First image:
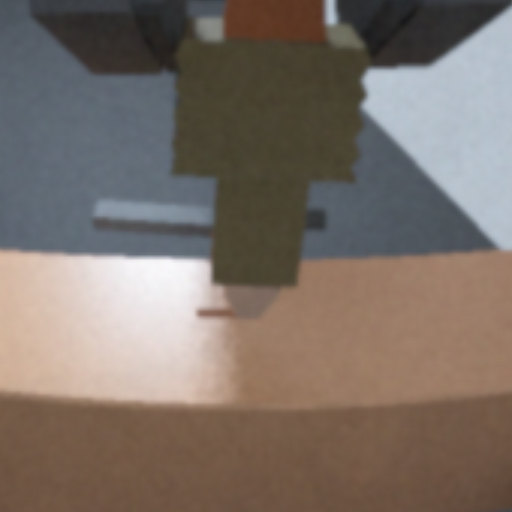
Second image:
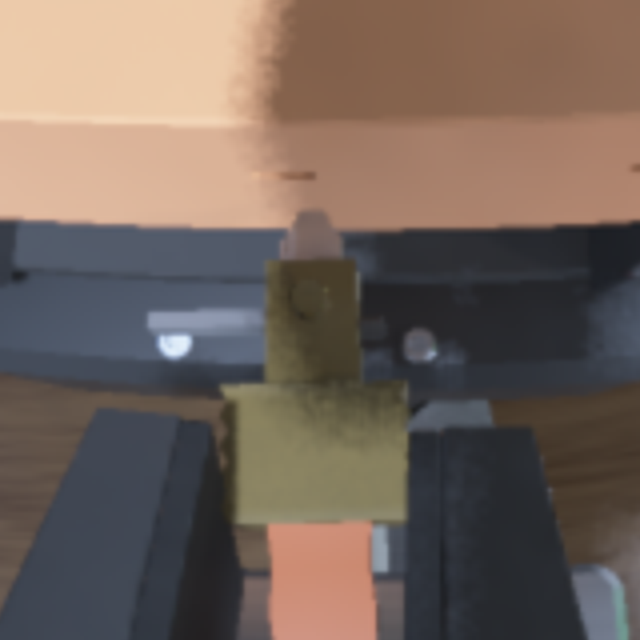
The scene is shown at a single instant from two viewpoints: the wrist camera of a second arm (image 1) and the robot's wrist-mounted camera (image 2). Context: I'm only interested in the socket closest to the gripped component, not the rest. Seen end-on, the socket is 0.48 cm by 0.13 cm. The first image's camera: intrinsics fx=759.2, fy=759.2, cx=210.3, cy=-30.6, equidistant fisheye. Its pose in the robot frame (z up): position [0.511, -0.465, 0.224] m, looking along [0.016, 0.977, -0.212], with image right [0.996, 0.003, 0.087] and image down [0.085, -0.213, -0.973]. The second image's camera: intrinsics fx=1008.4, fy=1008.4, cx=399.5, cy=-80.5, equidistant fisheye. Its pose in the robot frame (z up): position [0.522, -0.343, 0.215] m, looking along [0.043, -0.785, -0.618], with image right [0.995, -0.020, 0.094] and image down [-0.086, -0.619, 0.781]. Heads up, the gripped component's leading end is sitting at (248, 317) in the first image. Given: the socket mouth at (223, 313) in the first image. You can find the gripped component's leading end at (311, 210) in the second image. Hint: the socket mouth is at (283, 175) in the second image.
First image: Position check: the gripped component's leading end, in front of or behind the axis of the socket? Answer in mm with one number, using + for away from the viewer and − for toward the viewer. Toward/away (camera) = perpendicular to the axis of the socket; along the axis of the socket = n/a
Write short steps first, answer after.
The first image: tip at (248, 317), socket at (223, 313)
The second image: tip at (311, 210), socket at (283, 175)
Let g be the gap along the axis, d the offset away from the first image's camera, and s the offset to the right in the first image
s ≈ 2.0 mm
In the first image it looks -0.3 mm out along the axis: 0.79 g + 0.61 d - 0.01 s = -0.3
In the second image it looks 2.6 mm out along the axis: 0.91 g - 0.41 d - 0.04 s = 2.6
Solving: g = 1.7 mm, d = -2.7 mm
=> -2.7

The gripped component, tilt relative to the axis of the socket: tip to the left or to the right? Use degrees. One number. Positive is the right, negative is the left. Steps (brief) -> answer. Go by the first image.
Tip at (248, 317)
20 mm back along its center line: (268, 88)
If it were straight, that would be at (254, 87)
The difference has a component of 14.2 px to the right
At about 14.37 px/mm, that's 14.2 / 14.37 = 1.0 mm
Its back end leans asin(1.0 / 20) = 3° that way, so its tip points to the left
=> -3

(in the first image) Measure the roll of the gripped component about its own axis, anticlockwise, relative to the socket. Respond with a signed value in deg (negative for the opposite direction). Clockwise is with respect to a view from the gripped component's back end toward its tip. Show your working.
Across its tip, its midline runs from (236, 316) to (259, 317)
Matched to the socket, that would run from (236, 316) to (259, 317)
So it's rolled about 0°
=> 0
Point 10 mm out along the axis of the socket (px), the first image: (225, 213)
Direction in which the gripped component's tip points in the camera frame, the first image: [-0.05, 0.98, 0.21]
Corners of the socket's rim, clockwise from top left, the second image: (250, 171), (314, 172), (316, 179), (253, 178)
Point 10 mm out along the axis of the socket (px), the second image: (277, 301)
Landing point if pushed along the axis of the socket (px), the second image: (312, 190)
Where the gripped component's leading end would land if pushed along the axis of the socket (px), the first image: (247, 333)

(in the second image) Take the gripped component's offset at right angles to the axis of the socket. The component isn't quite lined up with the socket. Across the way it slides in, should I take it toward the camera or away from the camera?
toward
